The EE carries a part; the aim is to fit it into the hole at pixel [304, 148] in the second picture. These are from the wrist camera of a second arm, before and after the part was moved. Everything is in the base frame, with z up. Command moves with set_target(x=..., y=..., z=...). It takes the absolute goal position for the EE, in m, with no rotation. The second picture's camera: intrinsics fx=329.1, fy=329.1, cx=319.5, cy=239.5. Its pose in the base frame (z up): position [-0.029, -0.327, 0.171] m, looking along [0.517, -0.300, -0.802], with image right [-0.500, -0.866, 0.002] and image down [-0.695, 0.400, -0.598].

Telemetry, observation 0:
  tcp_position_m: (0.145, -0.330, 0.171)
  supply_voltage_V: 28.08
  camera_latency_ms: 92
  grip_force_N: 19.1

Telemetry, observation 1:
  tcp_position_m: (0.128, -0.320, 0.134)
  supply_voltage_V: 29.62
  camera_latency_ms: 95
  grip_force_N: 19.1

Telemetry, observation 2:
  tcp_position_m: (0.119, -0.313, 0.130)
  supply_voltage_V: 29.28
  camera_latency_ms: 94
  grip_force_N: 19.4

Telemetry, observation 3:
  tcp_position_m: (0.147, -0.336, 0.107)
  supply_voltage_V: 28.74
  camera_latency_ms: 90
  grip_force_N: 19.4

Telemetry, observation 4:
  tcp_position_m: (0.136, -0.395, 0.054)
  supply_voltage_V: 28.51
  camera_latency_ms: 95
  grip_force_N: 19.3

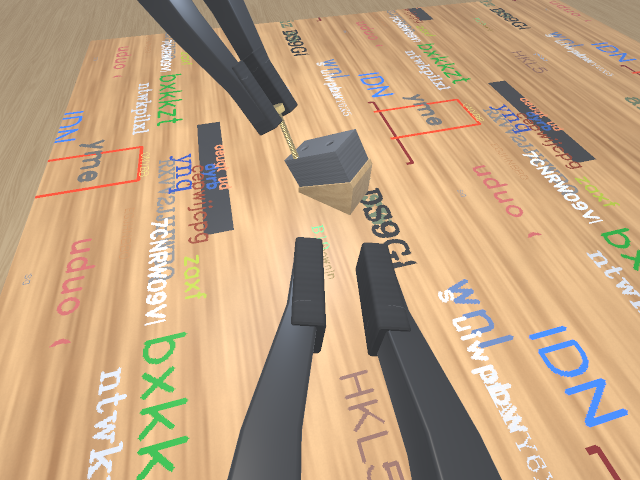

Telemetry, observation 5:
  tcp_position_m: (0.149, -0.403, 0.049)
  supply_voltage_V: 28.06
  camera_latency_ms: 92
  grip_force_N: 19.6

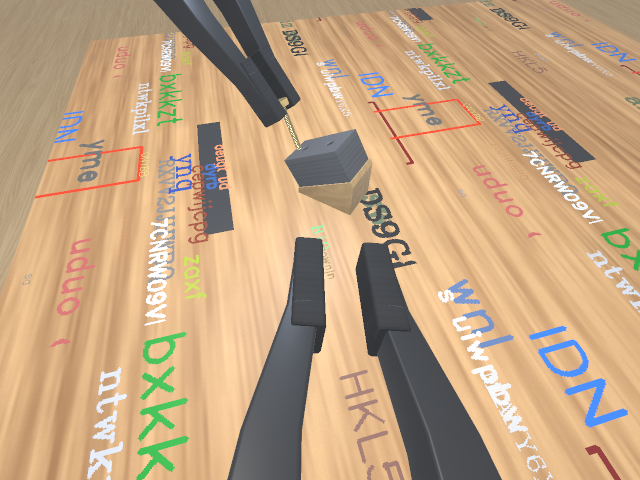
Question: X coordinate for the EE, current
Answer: 0.149 m

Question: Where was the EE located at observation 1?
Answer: (0.128, -0.320, 0.134)

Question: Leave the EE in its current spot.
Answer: set_target(x=0.149, y=-0.403, z=0.049)
